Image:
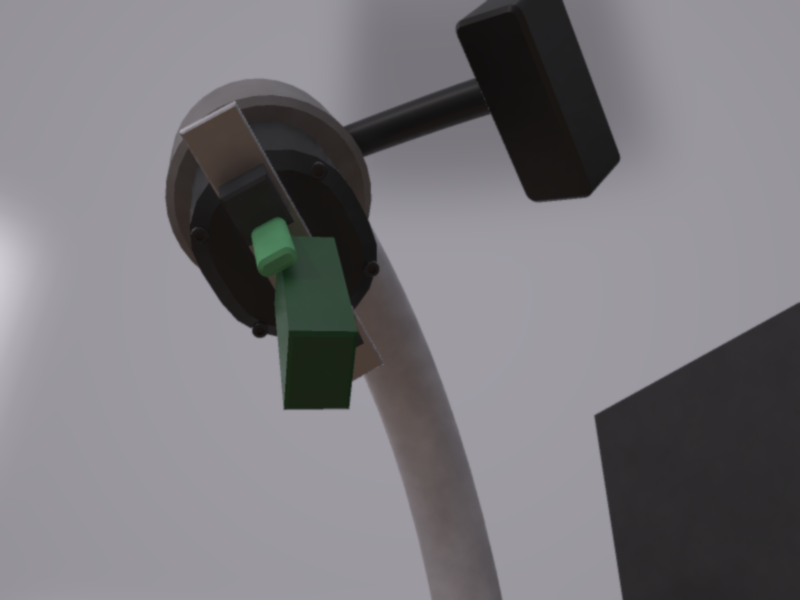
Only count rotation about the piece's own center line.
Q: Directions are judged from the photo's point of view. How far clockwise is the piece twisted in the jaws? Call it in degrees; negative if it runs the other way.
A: 32
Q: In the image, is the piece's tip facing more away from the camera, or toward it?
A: Toward
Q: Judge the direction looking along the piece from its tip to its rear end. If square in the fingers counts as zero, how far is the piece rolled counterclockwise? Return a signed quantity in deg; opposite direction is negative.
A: -32
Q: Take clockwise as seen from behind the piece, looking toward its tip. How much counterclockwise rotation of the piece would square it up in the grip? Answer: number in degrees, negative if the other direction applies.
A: -32
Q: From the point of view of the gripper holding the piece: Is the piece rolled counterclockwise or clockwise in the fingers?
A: Counterclockwise
